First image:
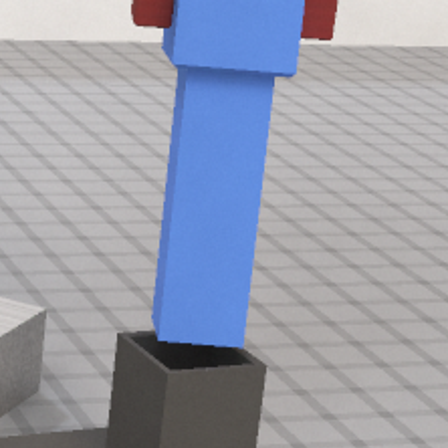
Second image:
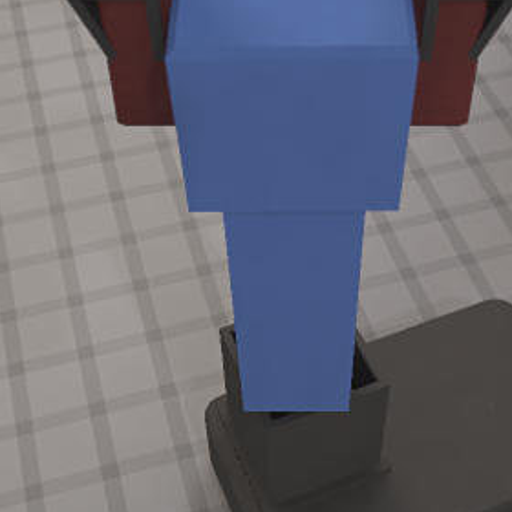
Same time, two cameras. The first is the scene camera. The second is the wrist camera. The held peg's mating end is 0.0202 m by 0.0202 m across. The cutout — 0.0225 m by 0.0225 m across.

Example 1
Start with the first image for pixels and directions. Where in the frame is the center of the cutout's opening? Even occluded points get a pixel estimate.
[191, 348]
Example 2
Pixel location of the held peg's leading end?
[196, 332]
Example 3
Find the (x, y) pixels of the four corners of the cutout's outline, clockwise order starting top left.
[128, 335], [209, 329], [255, 362], [171, 369]
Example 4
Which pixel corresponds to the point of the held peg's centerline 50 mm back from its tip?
[219, 129]
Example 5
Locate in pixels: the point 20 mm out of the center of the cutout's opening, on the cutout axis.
[200, 270]
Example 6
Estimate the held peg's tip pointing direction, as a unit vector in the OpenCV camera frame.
[-0.08, 0.97, 0.21]
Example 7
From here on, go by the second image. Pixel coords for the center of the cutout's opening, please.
[302, 355]
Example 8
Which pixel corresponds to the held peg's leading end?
[296, 365]
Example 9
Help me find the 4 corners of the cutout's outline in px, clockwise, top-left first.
[231, 332], [329, 298], [376, 380], [272, 418]
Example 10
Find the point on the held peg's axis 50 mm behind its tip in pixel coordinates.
[294, 206]
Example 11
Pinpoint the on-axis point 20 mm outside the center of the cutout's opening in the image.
[303, 294]
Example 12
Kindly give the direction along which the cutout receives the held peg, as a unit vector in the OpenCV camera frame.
[0.00, 0.65, 0.76]
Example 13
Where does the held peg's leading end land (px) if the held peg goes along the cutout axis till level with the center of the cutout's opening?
[296, 373]
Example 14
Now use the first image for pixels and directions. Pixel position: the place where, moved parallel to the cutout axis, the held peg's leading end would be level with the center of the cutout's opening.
[195, 343]
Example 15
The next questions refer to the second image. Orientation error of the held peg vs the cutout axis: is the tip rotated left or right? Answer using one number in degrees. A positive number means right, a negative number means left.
0
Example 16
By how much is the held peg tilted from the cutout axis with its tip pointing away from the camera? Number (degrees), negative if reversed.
5
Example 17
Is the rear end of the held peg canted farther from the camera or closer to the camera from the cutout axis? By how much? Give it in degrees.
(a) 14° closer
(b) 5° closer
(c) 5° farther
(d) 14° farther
b
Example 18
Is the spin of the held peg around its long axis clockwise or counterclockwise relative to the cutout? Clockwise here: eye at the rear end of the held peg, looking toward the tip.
Clockwise
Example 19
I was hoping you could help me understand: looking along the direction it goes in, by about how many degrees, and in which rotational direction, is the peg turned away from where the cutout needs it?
23° clockwise
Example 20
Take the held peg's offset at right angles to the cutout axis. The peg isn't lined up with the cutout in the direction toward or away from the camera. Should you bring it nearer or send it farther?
Farther
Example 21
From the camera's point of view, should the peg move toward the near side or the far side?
Toward the far side.
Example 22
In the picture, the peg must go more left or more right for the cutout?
More right
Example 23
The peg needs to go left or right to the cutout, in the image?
Right
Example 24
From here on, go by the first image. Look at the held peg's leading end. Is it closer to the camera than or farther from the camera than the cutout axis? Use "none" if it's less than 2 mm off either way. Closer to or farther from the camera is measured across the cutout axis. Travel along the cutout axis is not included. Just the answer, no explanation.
Farther
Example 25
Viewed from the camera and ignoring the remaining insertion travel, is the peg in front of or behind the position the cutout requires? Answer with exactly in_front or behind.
behind
